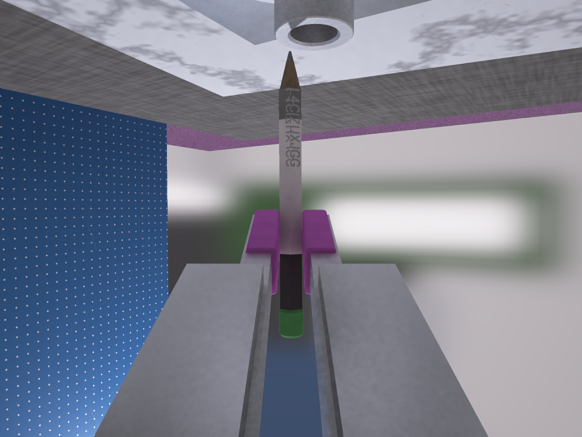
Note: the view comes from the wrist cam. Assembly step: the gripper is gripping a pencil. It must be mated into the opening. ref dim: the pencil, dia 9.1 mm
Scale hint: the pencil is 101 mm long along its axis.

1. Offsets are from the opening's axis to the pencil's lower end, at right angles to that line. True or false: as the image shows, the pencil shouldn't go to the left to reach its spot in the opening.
True
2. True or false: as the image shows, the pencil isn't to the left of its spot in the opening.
False
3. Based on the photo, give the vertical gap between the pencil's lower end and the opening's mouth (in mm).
6.0
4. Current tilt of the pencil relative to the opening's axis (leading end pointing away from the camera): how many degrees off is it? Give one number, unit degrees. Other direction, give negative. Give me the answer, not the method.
0
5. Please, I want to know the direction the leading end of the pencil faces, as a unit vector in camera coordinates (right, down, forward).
[-0.01, -1.00, -0.03]
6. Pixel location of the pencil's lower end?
(289, 51)
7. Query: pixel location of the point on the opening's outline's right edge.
(337, 35)
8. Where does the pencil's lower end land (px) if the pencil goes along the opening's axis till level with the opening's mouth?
(289, 34)
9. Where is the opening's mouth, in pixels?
(313, 35)
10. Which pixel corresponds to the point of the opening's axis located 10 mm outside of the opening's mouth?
(313, 64)
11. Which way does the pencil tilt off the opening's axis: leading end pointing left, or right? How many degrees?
0°
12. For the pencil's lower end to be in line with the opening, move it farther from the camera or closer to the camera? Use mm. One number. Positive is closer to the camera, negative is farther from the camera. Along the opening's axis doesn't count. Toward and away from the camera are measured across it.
-1.5
